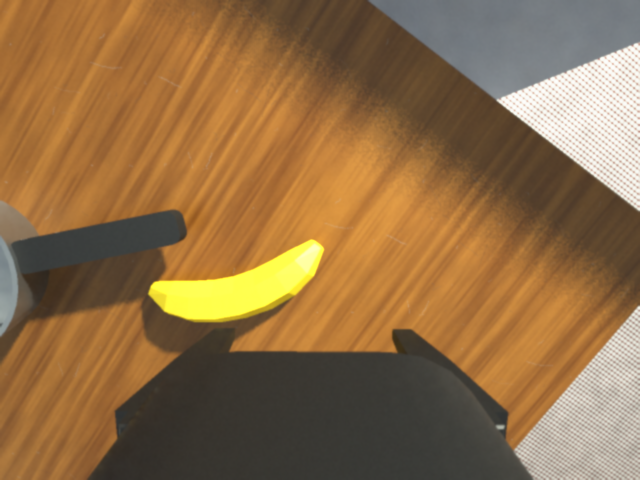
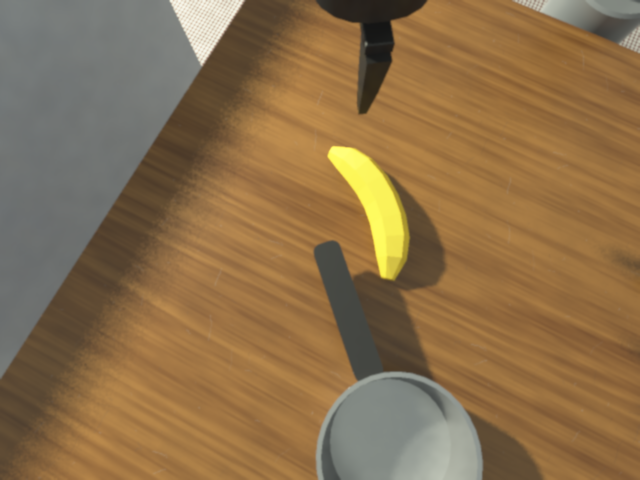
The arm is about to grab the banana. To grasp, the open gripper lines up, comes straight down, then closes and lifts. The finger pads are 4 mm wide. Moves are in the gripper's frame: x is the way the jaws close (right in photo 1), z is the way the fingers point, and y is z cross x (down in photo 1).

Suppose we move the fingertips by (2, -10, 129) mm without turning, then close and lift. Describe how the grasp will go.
A finger catches its edge, and pushes it aside.
